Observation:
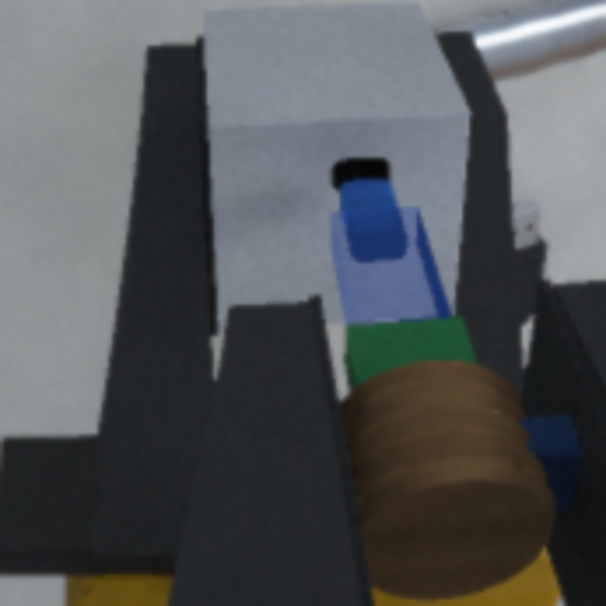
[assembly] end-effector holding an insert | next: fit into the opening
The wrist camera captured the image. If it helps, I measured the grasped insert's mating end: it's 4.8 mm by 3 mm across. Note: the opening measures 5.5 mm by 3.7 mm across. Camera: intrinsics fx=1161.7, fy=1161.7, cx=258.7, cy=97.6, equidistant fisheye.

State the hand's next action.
It's lined up and straight, so slide it straight in.
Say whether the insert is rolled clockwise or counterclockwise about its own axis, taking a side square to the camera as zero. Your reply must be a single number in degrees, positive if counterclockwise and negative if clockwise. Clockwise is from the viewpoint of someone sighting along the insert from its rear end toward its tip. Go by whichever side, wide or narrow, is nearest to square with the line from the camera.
-14
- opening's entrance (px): (361, 175)
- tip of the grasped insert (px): (365, 194)
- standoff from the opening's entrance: 3.0 mm
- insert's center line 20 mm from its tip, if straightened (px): (402, 337)
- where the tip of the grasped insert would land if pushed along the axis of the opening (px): (360, 176)
